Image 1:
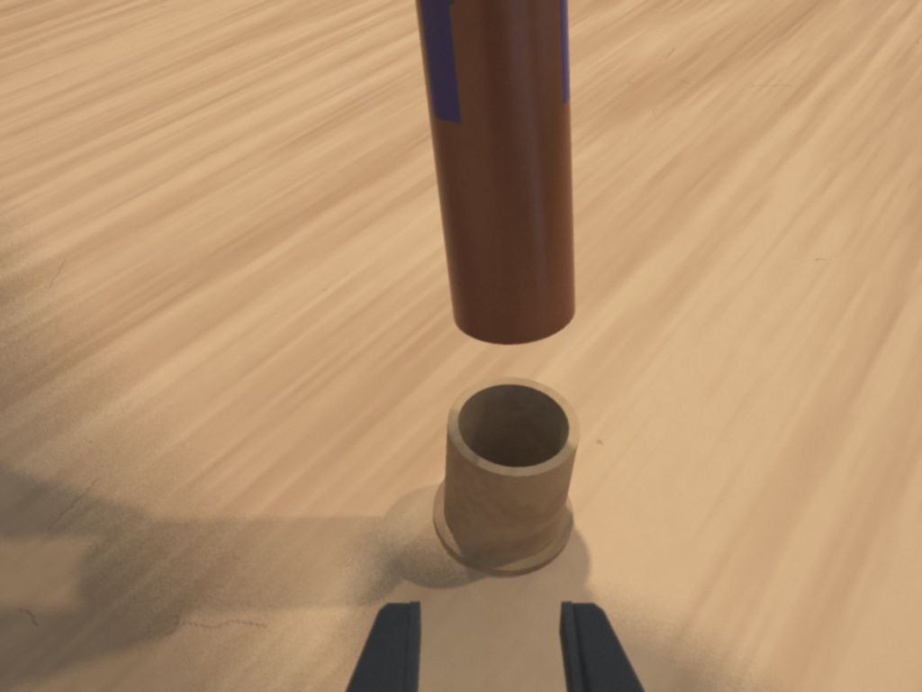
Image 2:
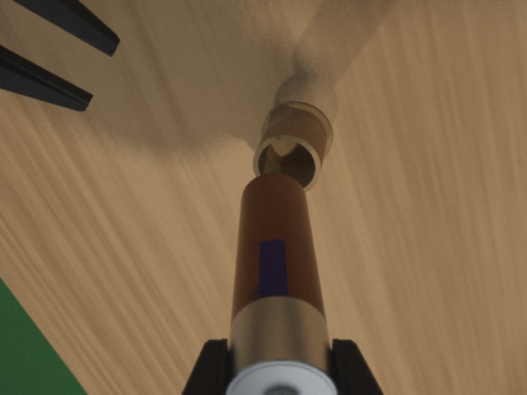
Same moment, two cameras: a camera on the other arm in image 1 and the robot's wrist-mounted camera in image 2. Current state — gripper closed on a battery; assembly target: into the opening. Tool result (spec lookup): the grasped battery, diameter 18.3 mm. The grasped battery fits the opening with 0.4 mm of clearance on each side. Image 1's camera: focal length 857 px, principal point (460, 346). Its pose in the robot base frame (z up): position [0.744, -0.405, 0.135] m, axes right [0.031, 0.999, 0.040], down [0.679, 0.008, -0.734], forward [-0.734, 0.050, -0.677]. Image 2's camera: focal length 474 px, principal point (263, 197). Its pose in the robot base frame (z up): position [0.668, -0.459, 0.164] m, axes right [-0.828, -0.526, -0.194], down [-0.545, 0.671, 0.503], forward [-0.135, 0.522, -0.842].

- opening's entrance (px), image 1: (513, 423)
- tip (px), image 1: (514, 311)
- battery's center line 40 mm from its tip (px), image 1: (494, 38)
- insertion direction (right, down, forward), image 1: [-0.04, 0.73, 0.68]
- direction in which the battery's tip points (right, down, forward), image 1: [0.10, 0.82, 0.56]
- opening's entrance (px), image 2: (286, 167)
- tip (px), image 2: (273, 201)
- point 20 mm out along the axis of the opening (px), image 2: (275, 197)
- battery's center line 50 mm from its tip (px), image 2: (278, 332)
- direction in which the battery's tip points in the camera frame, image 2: [0.00, -0.49, 0.87]
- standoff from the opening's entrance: 25.8 mm
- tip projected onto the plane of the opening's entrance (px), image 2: (287, 160)
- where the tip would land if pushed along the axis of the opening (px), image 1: (501, 427)
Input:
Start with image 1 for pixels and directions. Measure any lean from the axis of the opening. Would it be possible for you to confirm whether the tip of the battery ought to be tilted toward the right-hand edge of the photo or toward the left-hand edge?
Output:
It ought to be tilted toward the left-hand edge.
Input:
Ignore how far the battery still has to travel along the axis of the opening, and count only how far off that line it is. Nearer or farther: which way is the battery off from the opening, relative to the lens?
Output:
Nearer
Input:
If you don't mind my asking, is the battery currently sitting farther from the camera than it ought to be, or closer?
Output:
closer
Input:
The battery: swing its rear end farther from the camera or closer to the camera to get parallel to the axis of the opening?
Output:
closer
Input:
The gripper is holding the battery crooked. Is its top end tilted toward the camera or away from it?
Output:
away
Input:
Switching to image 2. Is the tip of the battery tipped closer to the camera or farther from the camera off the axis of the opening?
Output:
farther
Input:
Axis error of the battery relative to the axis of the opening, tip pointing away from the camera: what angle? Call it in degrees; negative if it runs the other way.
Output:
+5
